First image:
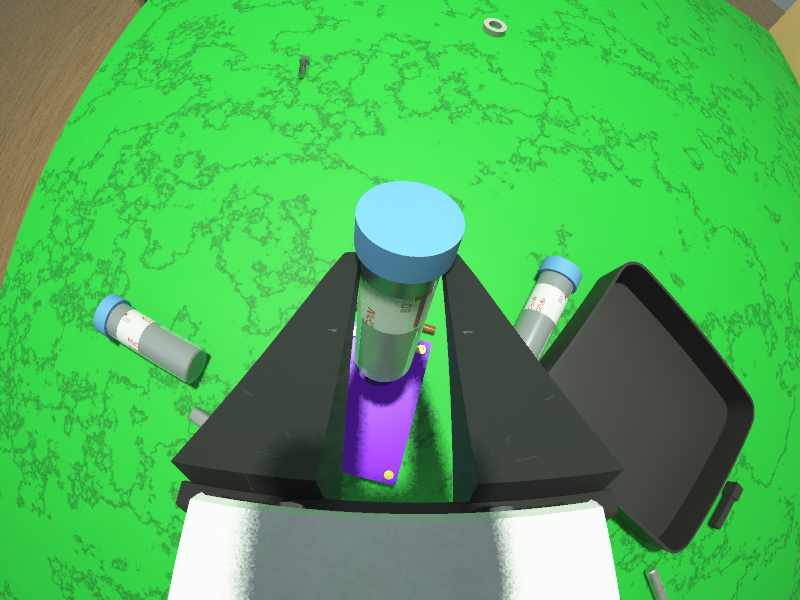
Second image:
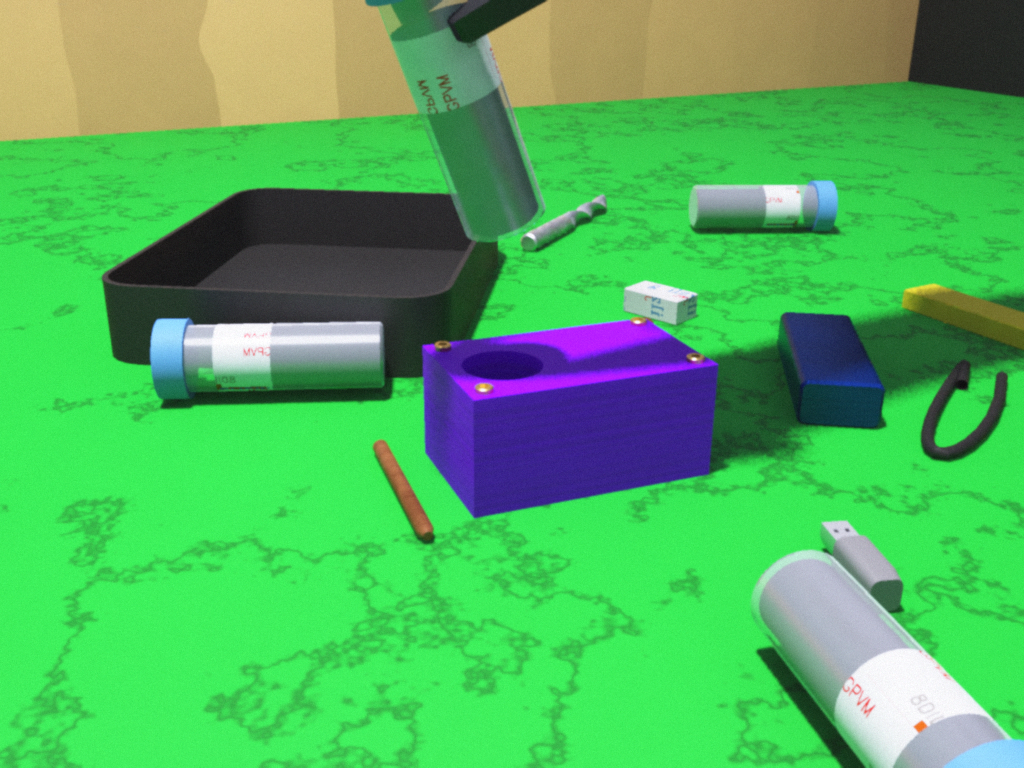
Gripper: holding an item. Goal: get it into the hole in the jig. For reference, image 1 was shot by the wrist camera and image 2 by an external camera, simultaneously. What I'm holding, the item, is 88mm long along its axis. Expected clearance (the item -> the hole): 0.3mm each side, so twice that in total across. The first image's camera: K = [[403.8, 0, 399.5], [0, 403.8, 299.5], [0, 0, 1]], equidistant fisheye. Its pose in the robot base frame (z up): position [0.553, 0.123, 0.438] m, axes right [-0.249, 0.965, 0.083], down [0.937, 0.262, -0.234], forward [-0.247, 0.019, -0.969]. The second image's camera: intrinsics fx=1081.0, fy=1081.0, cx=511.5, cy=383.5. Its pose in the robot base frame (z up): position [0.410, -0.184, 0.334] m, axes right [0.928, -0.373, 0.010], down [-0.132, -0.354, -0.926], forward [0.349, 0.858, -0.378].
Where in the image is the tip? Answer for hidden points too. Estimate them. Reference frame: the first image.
(383, 356)
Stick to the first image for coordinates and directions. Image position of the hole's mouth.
(379, 362)
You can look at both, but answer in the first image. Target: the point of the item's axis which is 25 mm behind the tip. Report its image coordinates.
(388, 328)
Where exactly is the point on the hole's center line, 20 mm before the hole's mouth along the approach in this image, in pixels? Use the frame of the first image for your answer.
(381, 359)
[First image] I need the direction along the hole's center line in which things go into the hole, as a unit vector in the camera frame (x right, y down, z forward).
[-0.08, 0.23, 0.97]
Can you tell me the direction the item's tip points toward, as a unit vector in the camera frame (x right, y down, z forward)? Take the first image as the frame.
[-0.12, 0.57, 0.81]
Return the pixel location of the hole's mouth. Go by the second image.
(502, 365)
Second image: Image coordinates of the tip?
(506, 222)
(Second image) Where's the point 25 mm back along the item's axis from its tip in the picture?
(480, 150)
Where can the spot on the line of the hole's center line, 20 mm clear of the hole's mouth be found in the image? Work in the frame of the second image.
(502, 307)
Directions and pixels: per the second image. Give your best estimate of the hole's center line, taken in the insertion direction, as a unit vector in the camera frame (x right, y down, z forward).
[-0.01, 0.93, 0.38]
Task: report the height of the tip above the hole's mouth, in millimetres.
47.8
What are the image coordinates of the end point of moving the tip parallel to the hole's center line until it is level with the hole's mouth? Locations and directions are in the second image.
(505, 364)
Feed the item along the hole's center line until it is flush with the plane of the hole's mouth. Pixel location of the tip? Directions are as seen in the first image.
(379, 364)
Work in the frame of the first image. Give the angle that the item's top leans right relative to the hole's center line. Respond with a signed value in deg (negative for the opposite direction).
3
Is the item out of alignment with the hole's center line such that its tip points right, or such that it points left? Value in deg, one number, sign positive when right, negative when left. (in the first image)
-3
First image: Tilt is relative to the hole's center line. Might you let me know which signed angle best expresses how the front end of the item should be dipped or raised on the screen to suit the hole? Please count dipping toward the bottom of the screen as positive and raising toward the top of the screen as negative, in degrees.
-22°
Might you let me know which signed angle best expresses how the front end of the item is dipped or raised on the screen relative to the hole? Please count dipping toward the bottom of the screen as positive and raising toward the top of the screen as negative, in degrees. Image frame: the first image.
+22°
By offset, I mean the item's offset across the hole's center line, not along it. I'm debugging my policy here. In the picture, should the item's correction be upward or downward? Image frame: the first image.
Upward
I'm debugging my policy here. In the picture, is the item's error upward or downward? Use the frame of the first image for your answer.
Downward
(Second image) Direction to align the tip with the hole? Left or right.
Left
